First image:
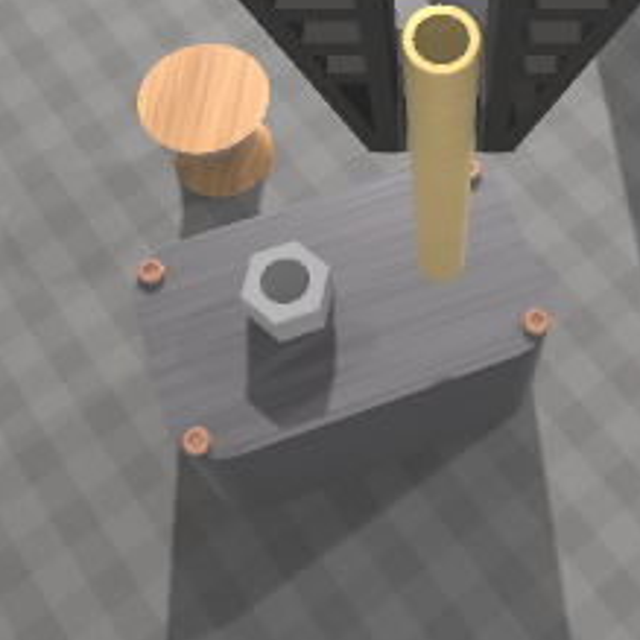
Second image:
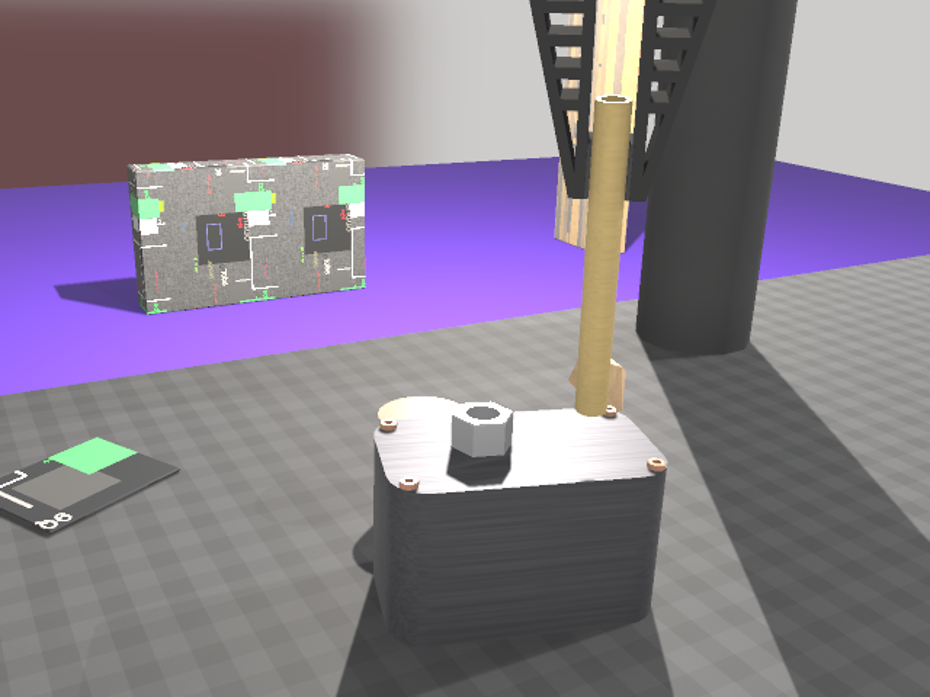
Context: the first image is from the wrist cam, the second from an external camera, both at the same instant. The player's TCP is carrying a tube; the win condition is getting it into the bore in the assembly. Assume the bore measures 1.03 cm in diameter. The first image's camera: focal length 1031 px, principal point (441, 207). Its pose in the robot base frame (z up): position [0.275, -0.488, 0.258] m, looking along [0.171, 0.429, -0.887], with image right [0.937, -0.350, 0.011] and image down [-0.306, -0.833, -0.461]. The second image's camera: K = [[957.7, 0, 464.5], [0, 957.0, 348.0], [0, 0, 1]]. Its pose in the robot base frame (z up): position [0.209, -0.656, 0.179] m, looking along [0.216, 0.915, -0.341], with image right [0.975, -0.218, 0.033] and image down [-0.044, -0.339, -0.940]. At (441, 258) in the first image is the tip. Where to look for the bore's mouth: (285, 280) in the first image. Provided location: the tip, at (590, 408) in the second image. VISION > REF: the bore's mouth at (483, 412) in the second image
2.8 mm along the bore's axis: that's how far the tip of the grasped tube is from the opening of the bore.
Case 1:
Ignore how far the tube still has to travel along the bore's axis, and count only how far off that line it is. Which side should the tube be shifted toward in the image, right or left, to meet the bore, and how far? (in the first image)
Left, 32.6 mm
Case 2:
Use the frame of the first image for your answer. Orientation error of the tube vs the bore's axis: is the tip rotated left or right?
right
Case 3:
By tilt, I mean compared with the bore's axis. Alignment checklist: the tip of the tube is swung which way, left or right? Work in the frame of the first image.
right
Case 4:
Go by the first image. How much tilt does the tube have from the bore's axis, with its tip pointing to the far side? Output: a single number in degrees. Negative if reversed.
+8
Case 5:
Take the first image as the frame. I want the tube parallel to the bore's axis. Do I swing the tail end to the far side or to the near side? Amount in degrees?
8° to the far side
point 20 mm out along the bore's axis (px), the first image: (272, 238)
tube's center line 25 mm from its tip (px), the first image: (441, 219)
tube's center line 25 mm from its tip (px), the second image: (596, 334)
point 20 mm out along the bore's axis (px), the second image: (485, 351)
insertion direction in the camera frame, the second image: [-0.03, 0.94, 0.34]
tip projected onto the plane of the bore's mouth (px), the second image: (590, 416)
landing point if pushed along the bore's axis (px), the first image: (441, 264)
